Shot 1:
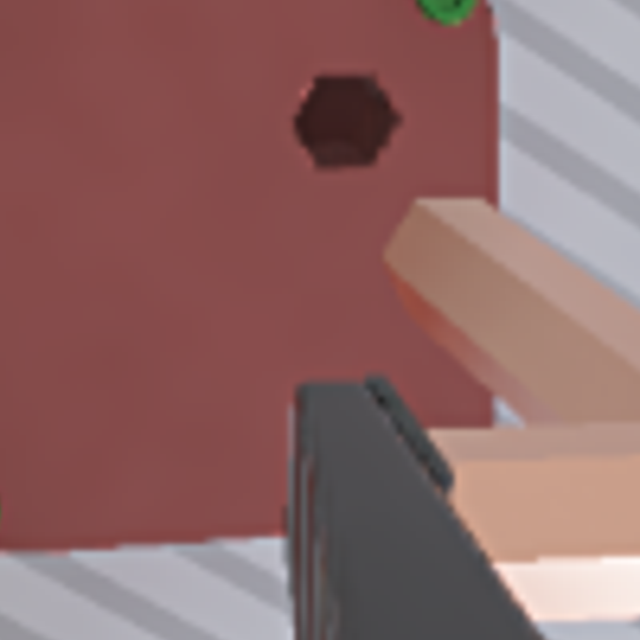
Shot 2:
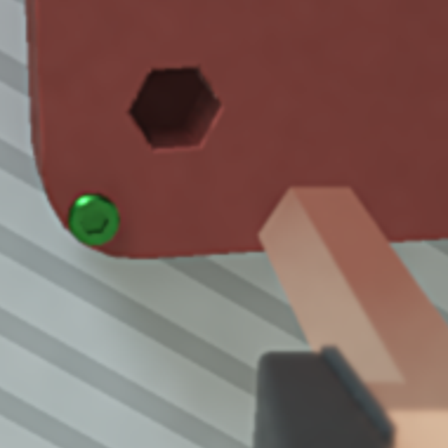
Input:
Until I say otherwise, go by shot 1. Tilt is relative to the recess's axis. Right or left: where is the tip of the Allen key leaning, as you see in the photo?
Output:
left

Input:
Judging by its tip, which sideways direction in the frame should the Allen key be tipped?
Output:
Right

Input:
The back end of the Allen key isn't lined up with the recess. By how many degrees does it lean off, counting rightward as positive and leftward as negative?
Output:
+3.9°

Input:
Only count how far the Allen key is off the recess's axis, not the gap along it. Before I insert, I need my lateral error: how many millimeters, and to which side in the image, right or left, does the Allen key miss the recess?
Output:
4.2 mm, left

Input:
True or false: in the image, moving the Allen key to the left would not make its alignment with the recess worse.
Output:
False

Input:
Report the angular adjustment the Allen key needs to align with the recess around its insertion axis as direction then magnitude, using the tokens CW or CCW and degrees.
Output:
CCW 3.6

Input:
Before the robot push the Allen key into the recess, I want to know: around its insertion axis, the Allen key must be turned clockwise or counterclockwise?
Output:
Counterclockwise
